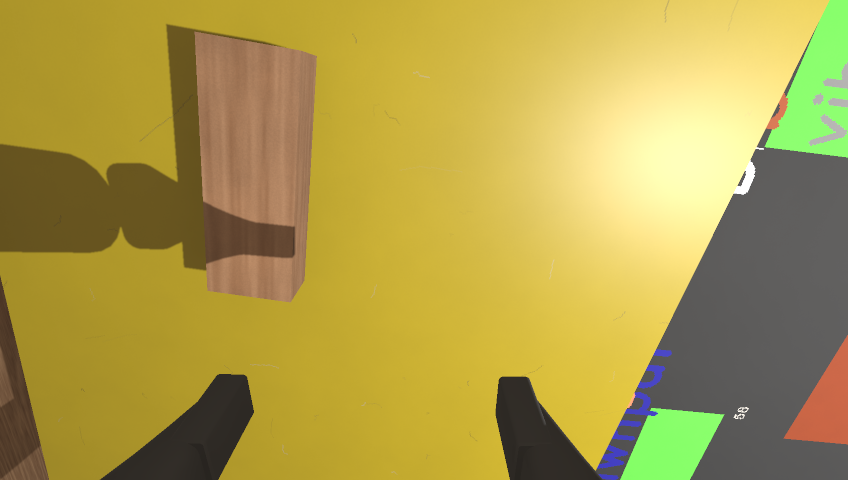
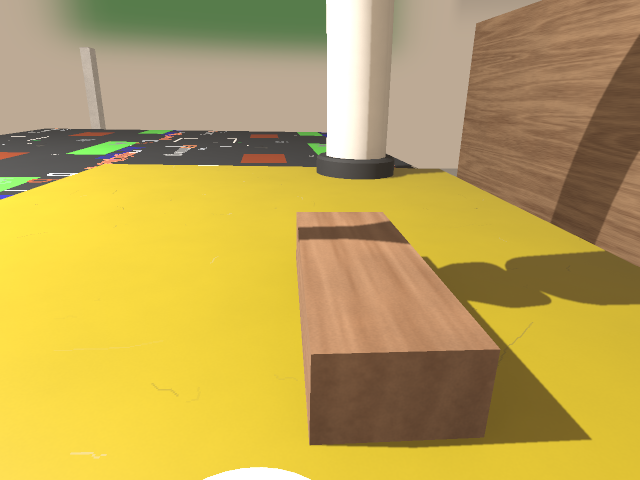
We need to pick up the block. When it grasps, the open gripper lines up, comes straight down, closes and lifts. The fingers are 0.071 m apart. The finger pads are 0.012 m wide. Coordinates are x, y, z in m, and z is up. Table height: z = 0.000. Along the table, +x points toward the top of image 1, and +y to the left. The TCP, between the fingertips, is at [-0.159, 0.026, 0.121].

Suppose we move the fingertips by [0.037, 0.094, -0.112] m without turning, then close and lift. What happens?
A finger hits the block on the way in.
